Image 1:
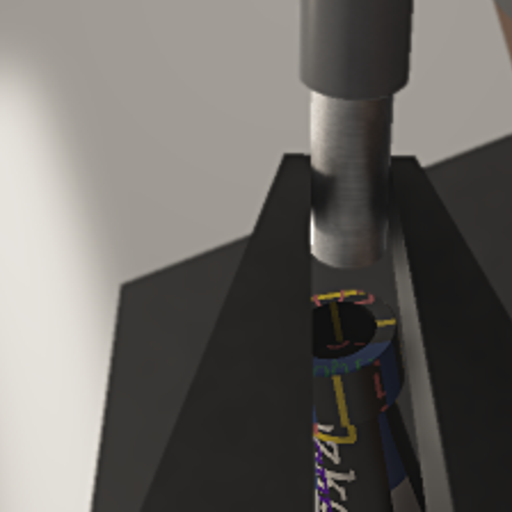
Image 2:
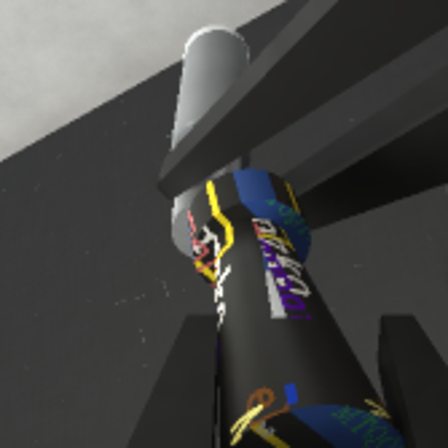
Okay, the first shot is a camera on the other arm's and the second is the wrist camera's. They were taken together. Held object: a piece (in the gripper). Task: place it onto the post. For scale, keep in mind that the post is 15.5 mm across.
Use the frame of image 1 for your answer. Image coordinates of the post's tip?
(347, 243)
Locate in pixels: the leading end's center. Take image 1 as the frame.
(335, 328)
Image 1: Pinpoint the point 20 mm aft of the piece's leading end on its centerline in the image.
(351, 417)
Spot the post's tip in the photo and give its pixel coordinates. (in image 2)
(206, 231)
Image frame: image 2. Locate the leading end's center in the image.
(243, 215)
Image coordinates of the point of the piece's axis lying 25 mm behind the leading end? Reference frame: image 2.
(266, 297)
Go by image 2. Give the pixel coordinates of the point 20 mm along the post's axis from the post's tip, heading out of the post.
(202, 285)
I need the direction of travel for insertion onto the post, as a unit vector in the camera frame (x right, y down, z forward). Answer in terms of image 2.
[-0.01, -0.44, 0.90]
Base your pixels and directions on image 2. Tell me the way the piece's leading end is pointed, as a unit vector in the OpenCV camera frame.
[-0.17, -0.52, 0.84]
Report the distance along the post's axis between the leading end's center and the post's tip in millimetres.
9.7 mm
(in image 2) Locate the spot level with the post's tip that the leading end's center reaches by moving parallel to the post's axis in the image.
(243, 192)
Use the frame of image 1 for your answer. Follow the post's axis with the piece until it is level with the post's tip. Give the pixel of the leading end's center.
(336, 286)
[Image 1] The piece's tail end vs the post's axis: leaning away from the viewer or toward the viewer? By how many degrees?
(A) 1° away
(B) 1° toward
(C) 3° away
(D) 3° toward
D
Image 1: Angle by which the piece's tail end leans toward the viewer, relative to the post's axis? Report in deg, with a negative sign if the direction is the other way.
3
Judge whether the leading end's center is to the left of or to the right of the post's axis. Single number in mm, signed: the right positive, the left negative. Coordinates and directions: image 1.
-1.7
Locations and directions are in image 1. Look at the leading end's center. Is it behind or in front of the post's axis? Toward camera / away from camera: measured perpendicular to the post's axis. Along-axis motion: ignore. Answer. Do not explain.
in front
